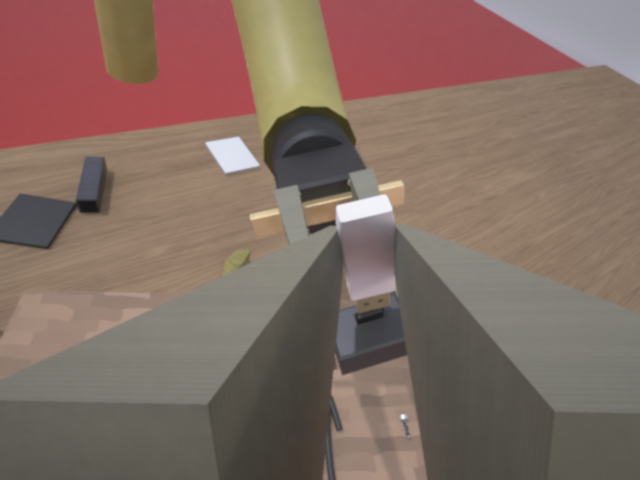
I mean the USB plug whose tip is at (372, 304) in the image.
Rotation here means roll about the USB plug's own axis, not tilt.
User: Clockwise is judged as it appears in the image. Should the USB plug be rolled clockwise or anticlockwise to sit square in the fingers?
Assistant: Clockwise
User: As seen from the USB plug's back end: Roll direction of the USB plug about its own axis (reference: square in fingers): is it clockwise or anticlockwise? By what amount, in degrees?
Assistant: Anticlockwise, 13°
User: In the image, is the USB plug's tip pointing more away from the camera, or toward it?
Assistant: Away
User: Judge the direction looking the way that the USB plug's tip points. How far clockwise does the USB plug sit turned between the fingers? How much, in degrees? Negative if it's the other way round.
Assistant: -13
